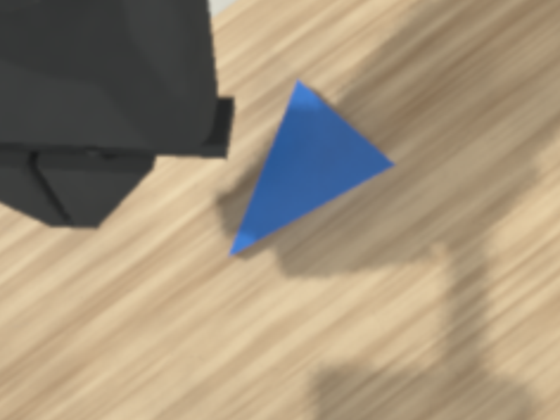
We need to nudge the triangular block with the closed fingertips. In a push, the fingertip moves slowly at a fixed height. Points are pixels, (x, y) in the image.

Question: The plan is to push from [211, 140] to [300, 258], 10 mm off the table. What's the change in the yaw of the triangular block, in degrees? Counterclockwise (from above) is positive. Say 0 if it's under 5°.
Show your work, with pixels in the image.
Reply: In the image, it goes mostly down.
The center of mass is at [307, 166].
The push's line passes left of the center of mass.
Pushing down, left of the center of mass, turns it counterclockwise.
Answer: 44
